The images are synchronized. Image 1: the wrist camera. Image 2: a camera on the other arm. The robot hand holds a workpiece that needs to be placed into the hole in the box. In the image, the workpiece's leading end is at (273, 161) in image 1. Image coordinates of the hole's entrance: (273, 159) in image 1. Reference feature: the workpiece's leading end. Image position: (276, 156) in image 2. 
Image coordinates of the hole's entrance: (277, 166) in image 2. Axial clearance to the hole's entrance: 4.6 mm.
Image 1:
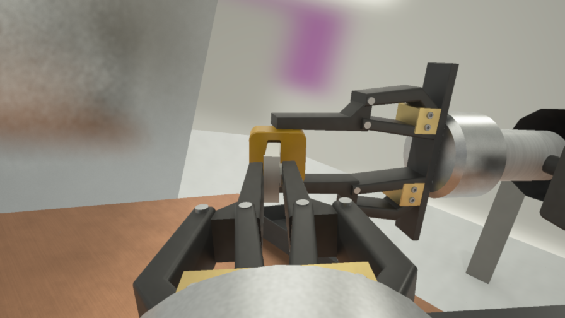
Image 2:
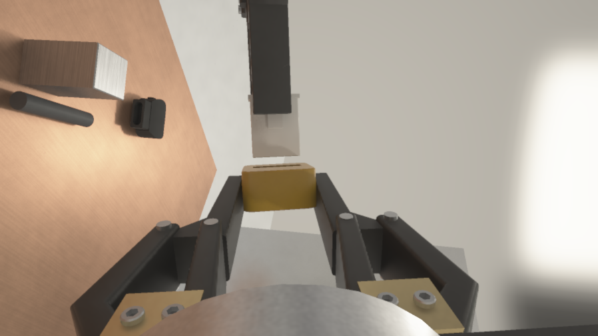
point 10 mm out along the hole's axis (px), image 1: (274, 164)
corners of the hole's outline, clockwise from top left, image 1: (267, 139), (280, 140), (280, 177), (266, 177)
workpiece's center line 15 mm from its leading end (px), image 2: (274, 126)
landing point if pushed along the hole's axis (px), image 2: (276, 166)
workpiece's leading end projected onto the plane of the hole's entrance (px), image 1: (273, 159)
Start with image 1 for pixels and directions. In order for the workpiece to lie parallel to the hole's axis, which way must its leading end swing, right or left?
left
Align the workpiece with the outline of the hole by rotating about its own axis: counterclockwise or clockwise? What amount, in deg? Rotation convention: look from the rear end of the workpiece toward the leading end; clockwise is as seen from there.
0 deg
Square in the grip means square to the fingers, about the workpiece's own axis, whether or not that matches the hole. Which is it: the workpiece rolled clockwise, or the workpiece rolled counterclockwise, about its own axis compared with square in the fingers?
clockwise
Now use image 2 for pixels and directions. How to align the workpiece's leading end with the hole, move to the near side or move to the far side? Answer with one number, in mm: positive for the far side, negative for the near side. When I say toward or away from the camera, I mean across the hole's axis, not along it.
0.0
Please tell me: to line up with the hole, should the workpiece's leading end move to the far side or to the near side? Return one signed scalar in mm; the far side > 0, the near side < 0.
0.0
